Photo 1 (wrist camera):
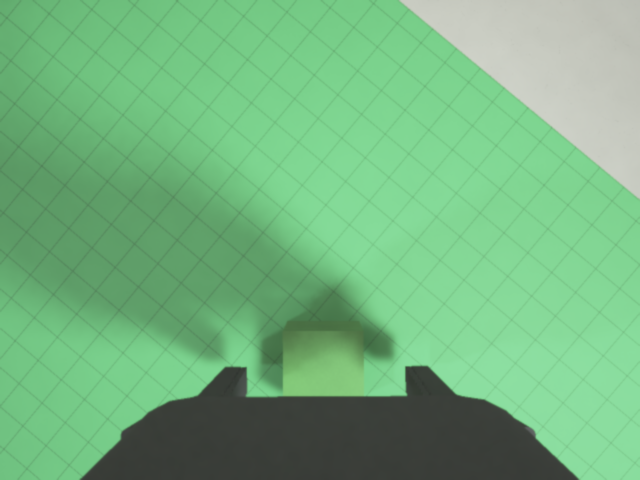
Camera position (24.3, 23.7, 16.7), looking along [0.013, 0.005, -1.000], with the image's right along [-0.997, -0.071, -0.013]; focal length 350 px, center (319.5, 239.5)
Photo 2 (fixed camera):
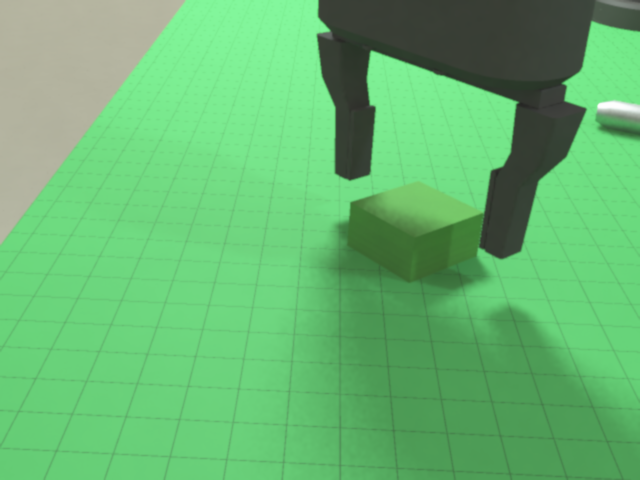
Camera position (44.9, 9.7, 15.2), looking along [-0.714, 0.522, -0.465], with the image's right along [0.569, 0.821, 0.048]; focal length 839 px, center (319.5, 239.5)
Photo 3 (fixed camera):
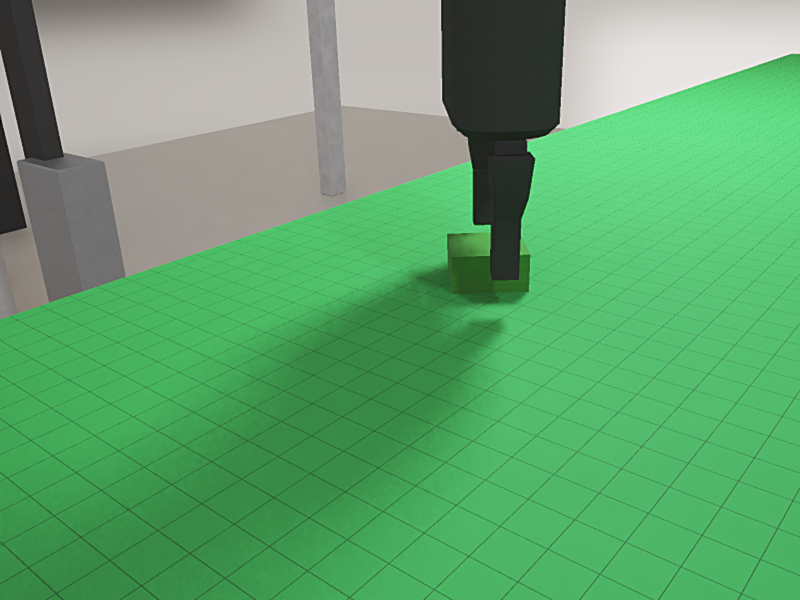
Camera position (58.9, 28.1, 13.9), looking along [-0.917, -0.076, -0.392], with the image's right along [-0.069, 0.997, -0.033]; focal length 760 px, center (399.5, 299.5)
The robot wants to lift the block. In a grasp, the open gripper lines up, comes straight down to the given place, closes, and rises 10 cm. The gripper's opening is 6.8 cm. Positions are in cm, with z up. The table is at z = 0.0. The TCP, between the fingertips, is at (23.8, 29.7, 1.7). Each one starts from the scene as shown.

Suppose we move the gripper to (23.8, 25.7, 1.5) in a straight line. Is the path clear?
Yes.

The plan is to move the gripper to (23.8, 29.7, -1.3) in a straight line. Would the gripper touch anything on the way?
Yes

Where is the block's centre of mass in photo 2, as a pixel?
(414, 229)

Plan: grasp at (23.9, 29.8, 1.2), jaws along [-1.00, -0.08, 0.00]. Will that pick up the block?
Yes

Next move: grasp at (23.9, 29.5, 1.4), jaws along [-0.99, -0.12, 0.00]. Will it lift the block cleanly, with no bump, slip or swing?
Yes

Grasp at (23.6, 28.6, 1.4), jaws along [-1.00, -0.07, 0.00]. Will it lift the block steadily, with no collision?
Yes.

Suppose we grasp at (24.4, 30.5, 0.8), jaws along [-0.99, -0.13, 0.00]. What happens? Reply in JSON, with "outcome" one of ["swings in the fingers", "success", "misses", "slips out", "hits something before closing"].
{"outcome": "success"}

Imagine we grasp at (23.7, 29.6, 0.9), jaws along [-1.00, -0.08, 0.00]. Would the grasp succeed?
Yes

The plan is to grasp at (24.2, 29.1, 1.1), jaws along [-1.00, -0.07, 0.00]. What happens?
It's held firmly, and lifts cleanly.

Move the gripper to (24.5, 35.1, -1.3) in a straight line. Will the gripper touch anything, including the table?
Yes
